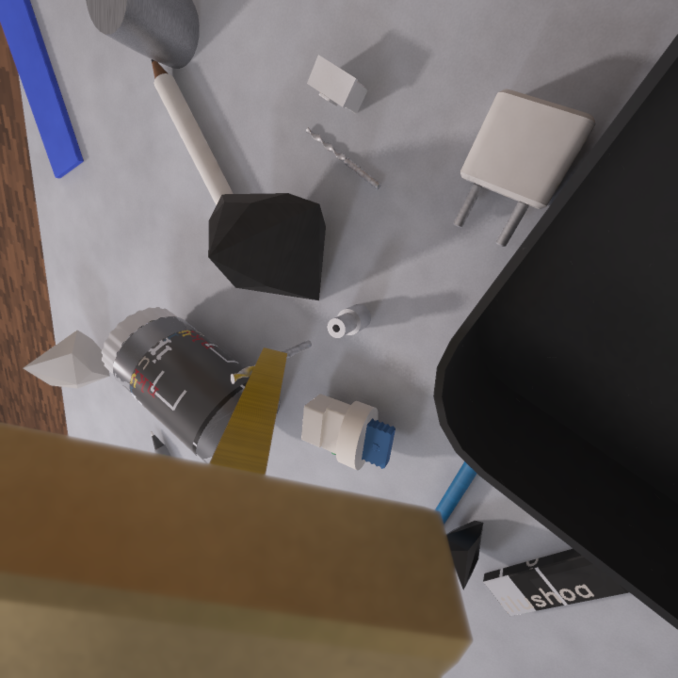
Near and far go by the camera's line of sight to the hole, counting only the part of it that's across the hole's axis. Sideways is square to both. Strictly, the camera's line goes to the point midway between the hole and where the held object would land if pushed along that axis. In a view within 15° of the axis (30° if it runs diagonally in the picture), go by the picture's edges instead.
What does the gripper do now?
Tilt the held part's tail end 5° further from the camera, pivoting on its leading end. Shift the held part 0.6 mm toward the top of the picture and 1.5 mm nearer to the camera. Then slide it straight in.
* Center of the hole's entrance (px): (336, 328)
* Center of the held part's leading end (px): (308, 343)
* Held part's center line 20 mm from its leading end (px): (282, 355)
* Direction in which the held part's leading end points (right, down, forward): [0.42, -0.22, 0.88]
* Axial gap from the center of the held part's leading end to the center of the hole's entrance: 22.9 mm
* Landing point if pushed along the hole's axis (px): (334, 330)
